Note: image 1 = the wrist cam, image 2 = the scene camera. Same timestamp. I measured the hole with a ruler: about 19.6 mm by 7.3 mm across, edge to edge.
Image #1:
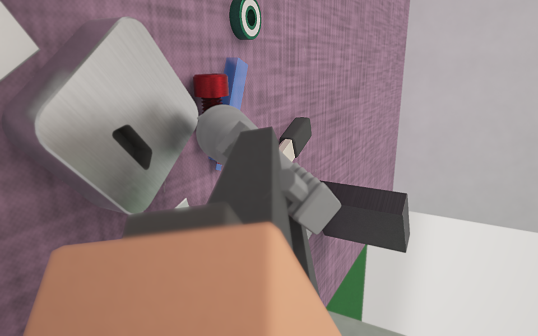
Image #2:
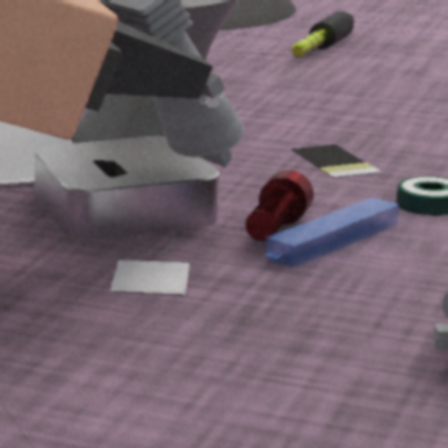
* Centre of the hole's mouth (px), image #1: [135, 146]
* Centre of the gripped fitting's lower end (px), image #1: [212, 123]
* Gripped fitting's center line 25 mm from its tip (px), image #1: [251, 155]
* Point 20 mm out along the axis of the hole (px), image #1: [182, 152]
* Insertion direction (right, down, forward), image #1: [-0.88, -0.13, 0.45]
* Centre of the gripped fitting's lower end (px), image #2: [215, 157]
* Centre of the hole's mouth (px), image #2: [110, 168]
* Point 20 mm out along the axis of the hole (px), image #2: [111, 106]
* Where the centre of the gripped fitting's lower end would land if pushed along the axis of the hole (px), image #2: [214, 177]
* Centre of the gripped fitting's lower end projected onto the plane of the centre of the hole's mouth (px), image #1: [199, 122]
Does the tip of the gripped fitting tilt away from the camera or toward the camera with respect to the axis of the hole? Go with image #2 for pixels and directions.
Away
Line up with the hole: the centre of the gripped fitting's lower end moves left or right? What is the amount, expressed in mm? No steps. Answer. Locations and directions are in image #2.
Left, 32.4 mm
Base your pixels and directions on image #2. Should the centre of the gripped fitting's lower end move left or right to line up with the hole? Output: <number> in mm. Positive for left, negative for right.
32.4
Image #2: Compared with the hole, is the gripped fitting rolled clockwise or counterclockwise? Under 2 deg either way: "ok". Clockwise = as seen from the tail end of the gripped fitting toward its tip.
Counterclockwise
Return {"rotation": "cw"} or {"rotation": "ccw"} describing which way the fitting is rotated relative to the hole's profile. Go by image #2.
{"rotation": "ccw"}
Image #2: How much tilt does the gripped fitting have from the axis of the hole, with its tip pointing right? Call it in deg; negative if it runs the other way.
23
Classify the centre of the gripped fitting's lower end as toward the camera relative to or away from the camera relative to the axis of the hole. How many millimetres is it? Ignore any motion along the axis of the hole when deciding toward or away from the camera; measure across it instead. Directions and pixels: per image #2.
Toward, 8.6 mm
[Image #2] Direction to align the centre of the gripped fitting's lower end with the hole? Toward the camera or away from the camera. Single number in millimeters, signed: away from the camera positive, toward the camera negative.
8.6
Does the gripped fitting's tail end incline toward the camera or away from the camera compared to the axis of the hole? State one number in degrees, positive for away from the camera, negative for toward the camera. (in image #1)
-13
